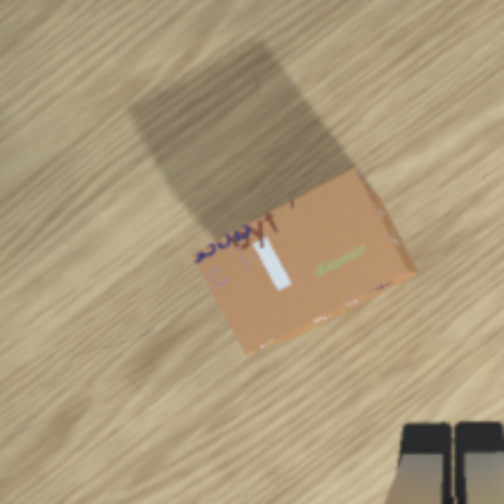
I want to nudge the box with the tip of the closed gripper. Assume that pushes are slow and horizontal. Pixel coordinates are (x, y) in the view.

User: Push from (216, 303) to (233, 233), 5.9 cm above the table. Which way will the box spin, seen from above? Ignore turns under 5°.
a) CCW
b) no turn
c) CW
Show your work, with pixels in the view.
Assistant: In the view, it goes mostly up.
The center of mass is at (322, 265).
The push's line passes left of the center of mass.
Pushing up, left of the center of mass, turns it clockwise.
Answer: c
